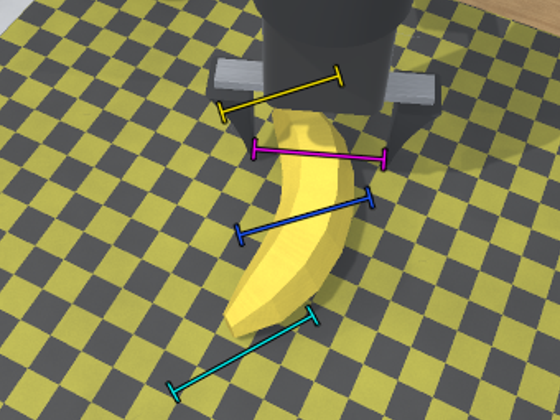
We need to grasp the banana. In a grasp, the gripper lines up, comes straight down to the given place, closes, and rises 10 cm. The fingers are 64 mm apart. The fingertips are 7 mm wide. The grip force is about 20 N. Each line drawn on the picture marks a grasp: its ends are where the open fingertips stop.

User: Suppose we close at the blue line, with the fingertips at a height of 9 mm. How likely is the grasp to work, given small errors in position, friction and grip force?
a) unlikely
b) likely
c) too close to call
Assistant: b
